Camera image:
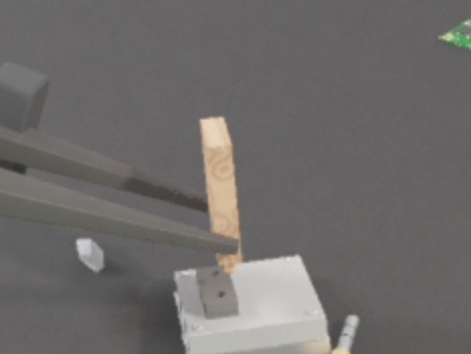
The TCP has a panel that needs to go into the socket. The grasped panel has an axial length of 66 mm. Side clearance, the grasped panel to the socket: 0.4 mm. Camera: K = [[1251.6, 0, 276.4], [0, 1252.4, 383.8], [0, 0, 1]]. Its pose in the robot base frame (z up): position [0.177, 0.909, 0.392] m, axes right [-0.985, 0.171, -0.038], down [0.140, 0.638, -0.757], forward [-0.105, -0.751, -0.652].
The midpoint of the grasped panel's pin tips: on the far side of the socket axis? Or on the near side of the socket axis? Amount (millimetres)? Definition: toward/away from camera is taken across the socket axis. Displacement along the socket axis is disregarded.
Can't tell exactly from this view: probably between 4.0 mm to the near side and 6.0 mm to the far side. I'd look again from closer, or from another side.

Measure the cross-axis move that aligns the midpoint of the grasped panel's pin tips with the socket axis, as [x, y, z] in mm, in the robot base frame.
[6.8, 1.0, 0.2]

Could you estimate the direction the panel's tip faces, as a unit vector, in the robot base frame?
[0.00, 0.18, -0.98]

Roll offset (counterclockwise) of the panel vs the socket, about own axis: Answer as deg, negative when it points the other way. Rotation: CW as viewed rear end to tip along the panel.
-2

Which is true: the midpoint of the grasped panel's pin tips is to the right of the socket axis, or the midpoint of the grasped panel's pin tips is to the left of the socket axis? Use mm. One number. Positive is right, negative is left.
6.7

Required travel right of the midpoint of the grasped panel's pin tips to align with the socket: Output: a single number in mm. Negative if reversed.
-6.7

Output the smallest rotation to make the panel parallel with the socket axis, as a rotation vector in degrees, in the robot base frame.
[0, 0, 0]

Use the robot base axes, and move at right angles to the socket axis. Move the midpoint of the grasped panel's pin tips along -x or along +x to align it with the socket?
+x

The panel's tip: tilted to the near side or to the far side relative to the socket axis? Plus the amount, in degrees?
0°

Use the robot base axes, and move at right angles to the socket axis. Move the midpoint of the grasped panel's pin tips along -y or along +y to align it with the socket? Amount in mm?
Unclear from this view: probably between 2.0 mm -y and 8.0 mm +y. I'd look again from closer, or from another side.

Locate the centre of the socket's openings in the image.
(216, 283)

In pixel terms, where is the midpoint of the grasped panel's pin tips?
(227, 260)

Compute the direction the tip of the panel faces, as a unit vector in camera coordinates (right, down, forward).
[0.07, 0.86, 0.51]

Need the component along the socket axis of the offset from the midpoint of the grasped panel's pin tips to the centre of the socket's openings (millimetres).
11.1 mm

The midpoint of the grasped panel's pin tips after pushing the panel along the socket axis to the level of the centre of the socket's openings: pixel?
(229, 281)
